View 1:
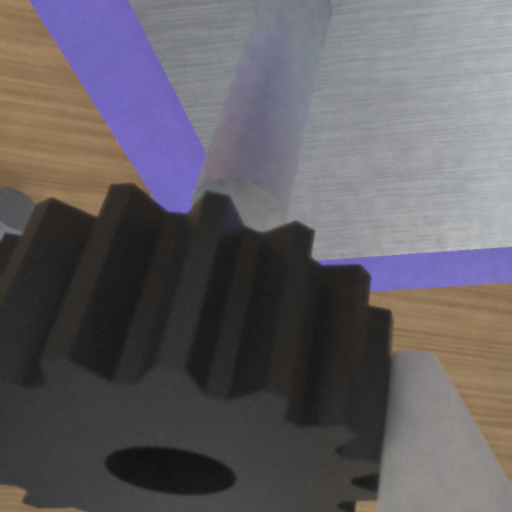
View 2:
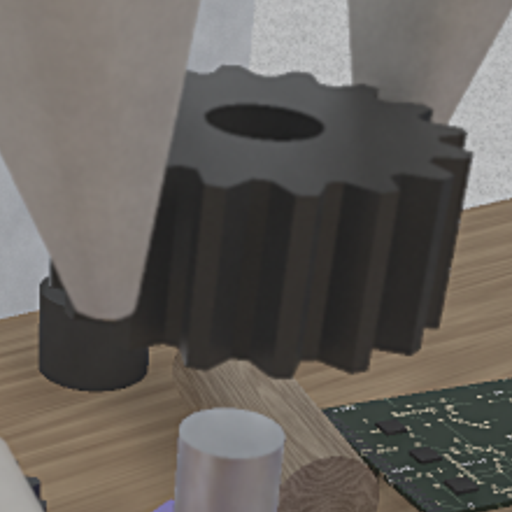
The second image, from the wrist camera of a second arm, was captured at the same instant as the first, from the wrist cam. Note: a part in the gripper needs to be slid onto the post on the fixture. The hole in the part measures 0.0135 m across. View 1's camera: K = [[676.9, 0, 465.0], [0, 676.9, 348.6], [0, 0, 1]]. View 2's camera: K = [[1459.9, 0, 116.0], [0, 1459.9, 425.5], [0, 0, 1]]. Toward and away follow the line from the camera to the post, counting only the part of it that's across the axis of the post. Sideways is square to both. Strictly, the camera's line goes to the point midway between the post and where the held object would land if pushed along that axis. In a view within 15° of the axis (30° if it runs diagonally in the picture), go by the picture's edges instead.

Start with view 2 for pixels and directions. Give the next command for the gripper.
It's lined up and straight, so slide it straight on.
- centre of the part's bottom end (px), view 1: (209, 321)
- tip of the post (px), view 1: (239, 214)
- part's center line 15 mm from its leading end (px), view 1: (182, 429)
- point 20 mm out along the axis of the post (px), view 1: (208, 327)
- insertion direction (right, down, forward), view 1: [0.00, -0.82, 0.58]
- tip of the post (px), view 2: (231, 432)
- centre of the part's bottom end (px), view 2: (243, 288)
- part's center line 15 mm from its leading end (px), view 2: (258, 166)
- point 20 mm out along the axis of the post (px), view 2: (245, 282)
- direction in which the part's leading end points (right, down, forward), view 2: [-0.07, 0.87, 0.49]
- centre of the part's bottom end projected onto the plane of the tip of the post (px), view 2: (231, 432)
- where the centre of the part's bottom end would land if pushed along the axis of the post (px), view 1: (239, 213)
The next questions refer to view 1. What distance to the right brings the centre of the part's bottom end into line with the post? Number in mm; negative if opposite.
0.1
